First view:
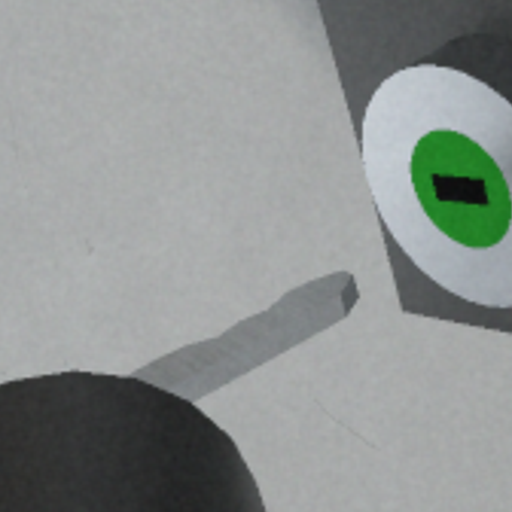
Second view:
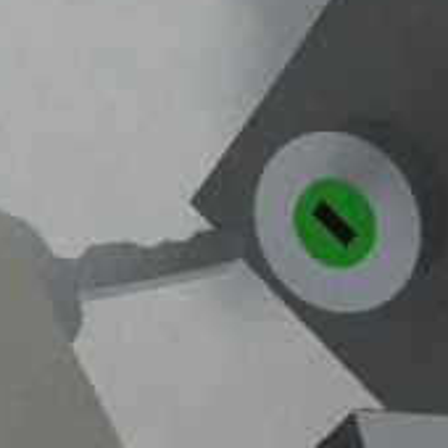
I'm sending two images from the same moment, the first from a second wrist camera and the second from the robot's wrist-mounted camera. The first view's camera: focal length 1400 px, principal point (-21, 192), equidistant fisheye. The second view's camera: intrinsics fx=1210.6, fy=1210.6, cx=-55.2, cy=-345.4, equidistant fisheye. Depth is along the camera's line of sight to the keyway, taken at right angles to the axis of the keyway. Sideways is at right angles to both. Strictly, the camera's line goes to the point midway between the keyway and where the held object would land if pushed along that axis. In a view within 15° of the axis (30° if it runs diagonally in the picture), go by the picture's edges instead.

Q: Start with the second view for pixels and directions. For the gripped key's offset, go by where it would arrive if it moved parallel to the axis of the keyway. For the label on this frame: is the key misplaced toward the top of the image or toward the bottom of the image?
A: Top
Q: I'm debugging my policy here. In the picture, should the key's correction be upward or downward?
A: Downward
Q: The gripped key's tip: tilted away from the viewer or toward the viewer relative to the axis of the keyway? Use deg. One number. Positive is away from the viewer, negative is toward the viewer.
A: -5
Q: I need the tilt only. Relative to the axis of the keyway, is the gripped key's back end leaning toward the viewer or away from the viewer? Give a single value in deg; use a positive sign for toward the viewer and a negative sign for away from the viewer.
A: -5
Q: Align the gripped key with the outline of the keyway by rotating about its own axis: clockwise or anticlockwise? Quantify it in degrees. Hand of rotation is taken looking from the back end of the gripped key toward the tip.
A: 0 degrees
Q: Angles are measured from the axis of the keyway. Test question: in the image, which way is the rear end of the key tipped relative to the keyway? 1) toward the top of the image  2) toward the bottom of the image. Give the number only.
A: 1
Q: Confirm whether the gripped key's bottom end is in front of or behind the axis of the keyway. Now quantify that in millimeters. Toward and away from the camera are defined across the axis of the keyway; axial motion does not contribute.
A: 6.3 mm behind
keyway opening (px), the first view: (460, 189)
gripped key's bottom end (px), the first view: (350, 283)
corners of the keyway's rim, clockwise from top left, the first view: (430, 173), (483, 178), (490, 206), (437, 199)
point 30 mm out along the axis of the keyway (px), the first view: (232, 345)
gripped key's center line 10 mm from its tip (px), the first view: (263, 331)
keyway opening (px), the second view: (334, 223)
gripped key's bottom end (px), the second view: (236, 244)
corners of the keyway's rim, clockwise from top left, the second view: (322, 199), (357, 234), (346, 248), (311, 213)
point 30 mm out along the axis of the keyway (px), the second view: (190, 299)
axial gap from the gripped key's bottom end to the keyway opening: 11.5 mm
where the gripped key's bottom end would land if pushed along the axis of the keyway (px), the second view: (286, 219)
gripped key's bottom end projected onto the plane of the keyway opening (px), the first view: (428, 228)
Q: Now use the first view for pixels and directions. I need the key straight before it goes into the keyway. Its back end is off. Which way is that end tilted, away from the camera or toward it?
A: Away from the camera.
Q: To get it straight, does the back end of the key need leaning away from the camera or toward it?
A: Toward the camera
